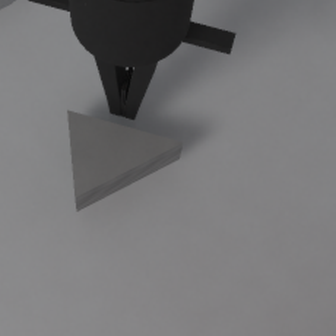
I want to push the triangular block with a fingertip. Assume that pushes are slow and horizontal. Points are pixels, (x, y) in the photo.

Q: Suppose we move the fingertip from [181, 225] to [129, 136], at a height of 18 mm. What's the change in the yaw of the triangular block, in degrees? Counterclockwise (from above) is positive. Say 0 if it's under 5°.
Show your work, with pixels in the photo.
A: In the photo, it goes mostly up.
The center of mass is at [108, 157].
The push's line passes right of the center of mass.
Pushing up, right of the center of mass, turns it counterclockwise.
Answer: 49
